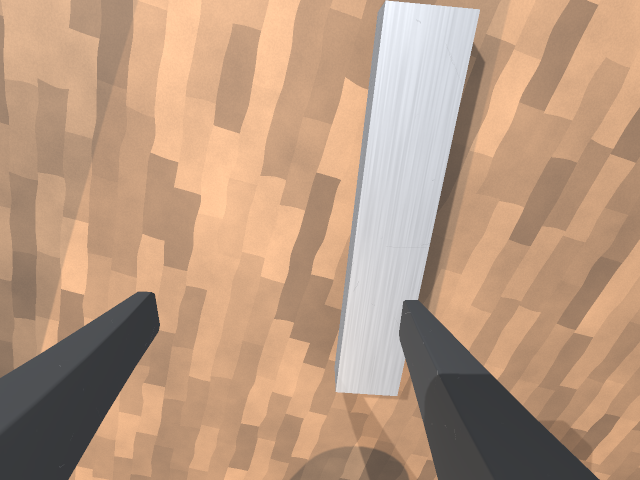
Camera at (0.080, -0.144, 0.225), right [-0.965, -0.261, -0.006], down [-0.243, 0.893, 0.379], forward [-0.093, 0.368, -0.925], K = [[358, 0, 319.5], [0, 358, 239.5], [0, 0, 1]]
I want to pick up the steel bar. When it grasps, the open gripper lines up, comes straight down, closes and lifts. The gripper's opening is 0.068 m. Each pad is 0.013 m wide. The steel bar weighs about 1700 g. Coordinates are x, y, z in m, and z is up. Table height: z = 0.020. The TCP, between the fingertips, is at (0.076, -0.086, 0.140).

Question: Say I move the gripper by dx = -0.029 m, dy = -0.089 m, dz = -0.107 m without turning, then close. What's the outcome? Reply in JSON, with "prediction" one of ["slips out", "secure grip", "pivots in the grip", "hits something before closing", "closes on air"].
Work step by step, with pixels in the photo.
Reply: Open fingertips: (334, 41) and (478, 46)
Their height above the table: 0.014 m
Way in: clear.
The fingers overlap it by 0.010 m from their tips.
Width at the pads: 0.040 m
Once gripped, the pads press on it head-on.
Weight: about 1700 g
Center of mass: (388, 233), 0.096 m horizontally from the middle of where it's gripped
That's more twist than the pads can resist.
Answer: {"prediction": "pivots in the grip"}

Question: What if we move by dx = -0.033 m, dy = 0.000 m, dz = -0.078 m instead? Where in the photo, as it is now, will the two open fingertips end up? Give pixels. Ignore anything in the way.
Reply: (293, 235) and (431, 240)

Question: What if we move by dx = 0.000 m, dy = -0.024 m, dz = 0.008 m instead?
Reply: (153, 242) and (443, 251)

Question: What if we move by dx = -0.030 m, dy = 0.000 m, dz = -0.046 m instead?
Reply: (279, 263) and (447, 268)

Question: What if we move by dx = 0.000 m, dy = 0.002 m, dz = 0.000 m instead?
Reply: (156, 316) and (398, 323)

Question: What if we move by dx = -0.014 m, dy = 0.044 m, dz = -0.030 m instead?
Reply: (213, 364) and (380, 369)

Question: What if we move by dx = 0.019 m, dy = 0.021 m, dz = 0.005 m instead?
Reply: (73, 366) and (315, 373)

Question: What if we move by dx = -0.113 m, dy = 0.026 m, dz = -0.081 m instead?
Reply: (425, 312) and (550, 316)
